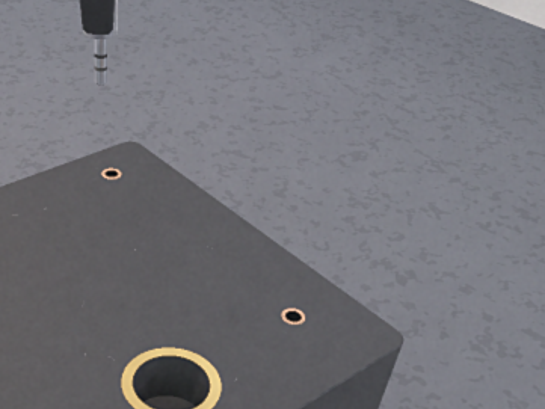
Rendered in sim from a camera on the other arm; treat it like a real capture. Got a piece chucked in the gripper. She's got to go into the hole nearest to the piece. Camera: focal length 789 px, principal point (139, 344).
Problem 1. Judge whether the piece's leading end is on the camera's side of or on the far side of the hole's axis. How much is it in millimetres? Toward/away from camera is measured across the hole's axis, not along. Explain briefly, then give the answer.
Tip at (100, 83), hole at (111, 173)
Gap along the axis ≈ 28.2 mm
Pushed straight in, it lands at (101, 172)
Its miss has a component of 0.9 px away from the camera
Scale that way ≈ 1.85 px/mm
Offset = 0.9 / 1.85 = 0.5 mm
=> Far side, 0.5 mm
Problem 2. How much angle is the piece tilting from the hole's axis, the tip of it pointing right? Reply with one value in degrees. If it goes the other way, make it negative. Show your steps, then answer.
Tip at (100, 83)
10 mm back along its center line: (100, 47)
If it were straight, that would be at (100, 47)
The difference has a component of 0.0 px right
At about 3.81 px/mm, that's 0.0 / 3.81 = 0.0 mm
Its upper end leans asin(0.0 / 10) = 0° that way
=> 0
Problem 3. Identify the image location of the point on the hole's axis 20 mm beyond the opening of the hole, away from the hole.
(112, 112)
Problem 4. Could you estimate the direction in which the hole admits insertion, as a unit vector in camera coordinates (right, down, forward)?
[-0.03, 0.71, 0.70]
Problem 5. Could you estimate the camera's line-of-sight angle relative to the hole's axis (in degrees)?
57°
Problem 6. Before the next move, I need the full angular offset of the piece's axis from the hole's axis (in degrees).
0°
